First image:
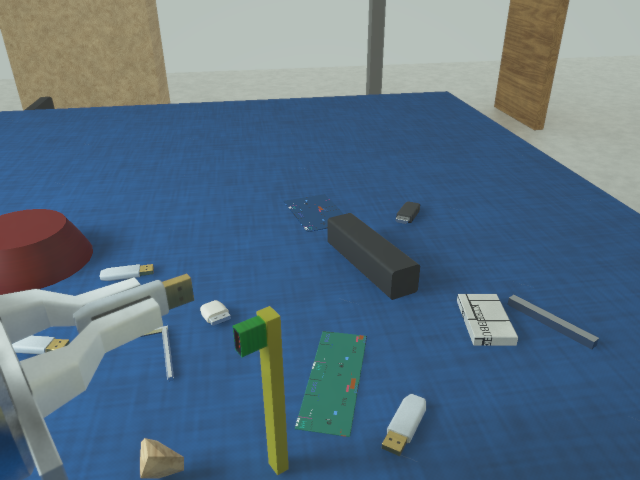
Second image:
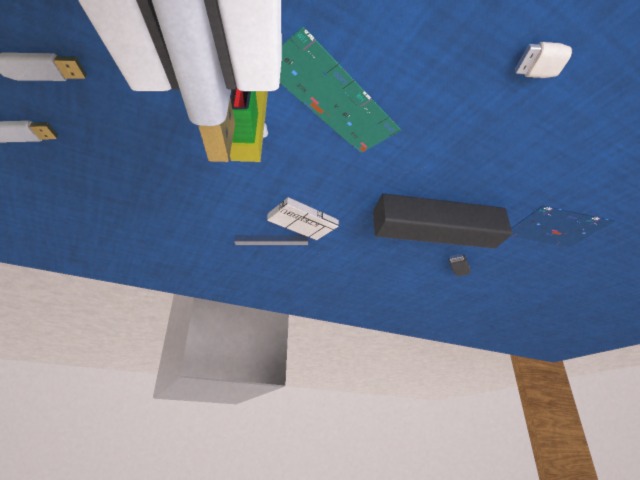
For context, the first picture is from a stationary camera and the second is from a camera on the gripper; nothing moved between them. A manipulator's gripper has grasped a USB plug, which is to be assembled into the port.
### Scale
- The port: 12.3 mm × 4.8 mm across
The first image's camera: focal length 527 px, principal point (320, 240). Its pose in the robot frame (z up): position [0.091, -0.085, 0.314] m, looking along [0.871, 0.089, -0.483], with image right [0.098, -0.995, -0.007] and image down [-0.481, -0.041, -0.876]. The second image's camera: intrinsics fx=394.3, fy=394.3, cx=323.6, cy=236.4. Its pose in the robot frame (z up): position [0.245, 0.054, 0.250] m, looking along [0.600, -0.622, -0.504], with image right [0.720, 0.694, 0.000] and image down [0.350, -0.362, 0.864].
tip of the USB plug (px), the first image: (190, 287)
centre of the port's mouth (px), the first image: (237, 341)
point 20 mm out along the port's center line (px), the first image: (198, 358)
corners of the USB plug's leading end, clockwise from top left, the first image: (187, 273), (191, 277), (194, 300), (190, 296)
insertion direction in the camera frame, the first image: [0.81, -0.28, 0.50]
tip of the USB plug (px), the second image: (222, 142)
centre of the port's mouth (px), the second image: (240, 93)
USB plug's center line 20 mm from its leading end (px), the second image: (204, 64)
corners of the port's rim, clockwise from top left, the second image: (234, 80), (249, 81), (245, 107), (230, 107)
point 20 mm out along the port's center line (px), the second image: (230, 33)
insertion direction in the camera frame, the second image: [-0.05, 0.50, 0.86]
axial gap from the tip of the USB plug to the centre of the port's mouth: 0.0179 m
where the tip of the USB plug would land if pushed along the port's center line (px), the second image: (233, 189)
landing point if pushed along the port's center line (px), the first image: (228, 273)
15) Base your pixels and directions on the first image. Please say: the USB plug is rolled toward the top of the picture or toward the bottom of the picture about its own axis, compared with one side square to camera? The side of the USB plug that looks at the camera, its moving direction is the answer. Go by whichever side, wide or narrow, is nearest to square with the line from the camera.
down
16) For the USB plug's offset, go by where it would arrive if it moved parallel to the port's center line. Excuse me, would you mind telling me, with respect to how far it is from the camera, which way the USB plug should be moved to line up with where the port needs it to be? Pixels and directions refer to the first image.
Farther from the camera
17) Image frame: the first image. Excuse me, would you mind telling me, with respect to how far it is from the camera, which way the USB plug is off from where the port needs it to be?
Too near the camera
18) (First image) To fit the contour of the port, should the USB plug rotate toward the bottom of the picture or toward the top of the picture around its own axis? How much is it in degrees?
0.0°
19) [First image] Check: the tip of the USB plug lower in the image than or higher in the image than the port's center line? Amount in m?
0.0309 m higher
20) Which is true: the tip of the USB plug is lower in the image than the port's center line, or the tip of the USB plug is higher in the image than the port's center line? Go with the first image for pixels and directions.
higher
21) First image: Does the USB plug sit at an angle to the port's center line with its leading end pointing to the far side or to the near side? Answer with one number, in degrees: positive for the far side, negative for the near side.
-0.2
